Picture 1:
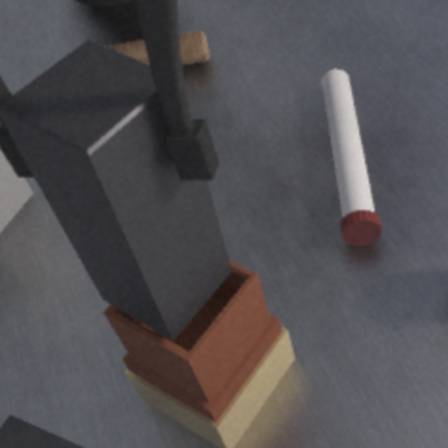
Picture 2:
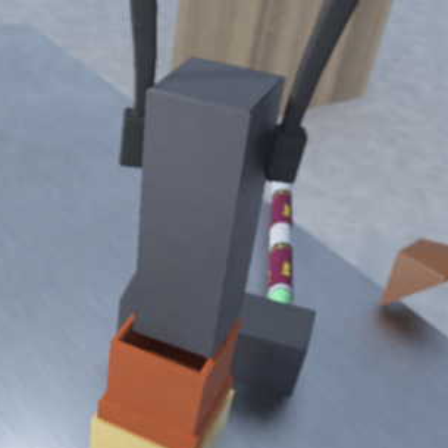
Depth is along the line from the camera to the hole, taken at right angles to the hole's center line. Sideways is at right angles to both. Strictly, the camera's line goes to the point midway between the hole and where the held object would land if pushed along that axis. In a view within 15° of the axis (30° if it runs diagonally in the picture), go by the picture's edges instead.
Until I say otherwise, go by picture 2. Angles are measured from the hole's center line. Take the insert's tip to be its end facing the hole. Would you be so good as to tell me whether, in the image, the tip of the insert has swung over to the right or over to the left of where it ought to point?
It has swung 2° over to the right.
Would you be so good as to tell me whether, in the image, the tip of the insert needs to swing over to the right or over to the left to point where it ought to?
It needs to swing 2° over to the left.
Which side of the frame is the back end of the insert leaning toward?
Left
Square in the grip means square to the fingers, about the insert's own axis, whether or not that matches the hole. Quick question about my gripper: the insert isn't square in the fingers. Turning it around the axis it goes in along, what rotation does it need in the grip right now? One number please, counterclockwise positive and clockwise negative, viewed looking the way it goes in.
26°
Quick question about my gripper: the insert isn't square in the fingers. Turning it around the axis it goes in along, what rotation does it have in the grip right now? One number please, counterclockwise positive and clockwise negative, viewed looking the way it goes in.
-26°
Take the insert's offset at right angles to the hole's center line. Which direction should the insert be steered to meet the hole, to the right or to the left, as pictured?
It should be steered to the left.
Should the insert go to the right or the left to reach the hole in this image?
The left
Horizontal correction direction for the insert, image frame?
left
